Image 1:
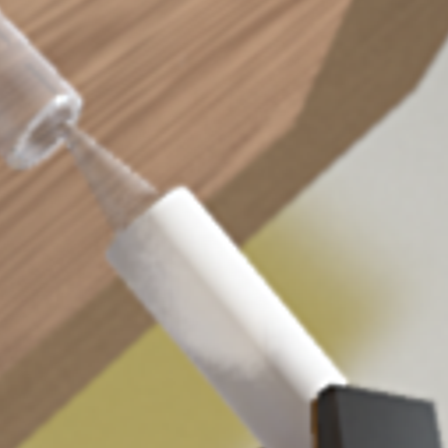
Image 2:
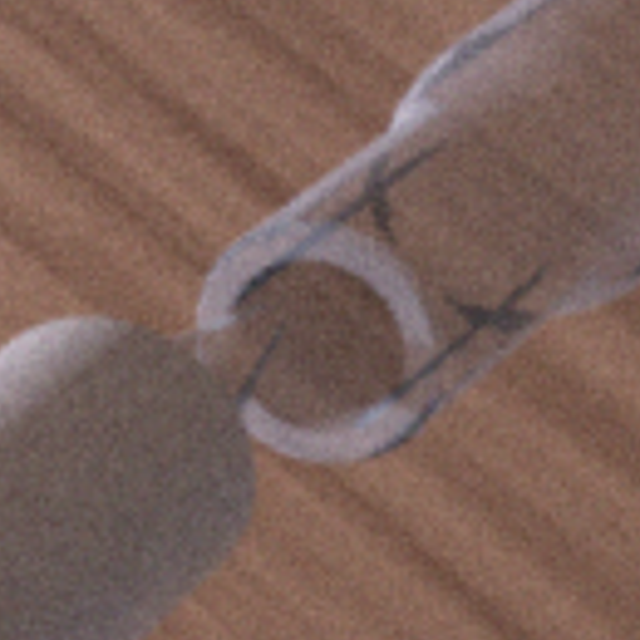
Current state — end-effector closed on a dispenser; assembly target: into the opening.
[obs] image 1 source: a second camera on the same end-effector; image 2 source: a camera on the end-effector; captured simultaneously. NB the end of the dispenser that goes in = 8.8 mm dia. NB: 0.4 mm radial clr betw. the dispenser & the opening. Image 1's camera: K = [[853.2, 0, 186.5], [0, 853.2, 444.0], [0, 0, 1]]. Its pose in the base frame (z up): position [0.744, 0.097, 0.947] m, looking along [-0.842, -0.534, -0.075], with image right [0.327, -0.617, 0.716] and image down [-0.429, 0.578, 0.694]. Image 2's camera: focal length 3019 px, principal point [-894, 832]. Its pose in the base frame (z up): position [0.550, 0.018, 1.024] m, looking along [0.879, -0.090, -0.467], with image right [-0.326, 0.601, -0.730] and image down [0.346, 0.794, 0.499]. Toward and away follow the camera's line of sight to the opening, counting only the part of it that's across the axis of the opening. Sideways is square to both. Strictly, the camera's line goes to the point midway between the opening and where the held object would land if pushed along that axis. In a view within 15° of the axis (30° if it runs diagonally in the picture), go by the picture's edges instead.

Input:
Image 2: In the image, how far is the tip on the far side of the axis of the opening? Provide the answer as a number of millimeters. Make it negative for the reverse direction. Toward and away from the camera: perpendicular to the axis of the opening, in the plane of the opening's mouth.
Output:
0.9
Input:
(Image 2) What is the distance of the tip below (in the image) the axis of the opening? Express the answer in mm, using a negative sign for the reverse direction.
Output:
-2.5
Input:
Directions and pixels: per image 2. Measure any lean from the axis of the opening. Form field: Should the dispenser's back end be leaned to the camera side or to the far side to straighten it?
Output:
The back end should be leaned 3° to the far side.
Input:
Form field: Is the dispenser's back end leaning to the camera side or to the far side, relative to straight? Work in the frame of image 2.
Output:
The back end leans 3° to the camera side.
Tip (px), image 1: [62, 124]
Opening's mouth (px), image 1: [47, 134]
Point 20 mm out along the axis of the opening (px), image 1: [146, 240]
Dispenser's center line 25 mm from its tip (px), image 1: [178, 264]
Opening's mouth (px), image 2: [313, 347]
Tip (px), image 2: [268, 321]
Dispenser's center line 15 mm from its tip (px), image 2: [135, 435]
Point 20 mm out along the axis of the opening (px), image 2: [110, 507]
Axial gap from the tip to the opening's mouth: 0.2 mm
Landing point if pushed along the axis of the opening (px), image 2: [270, 319]
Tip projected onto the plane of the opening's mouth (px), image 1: [61, 122]
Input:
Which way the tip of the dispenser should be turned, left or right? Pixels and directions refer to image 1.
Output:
It should be turned to the left.
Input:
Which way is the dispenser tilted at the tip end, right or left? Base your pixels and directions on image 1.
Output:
Right
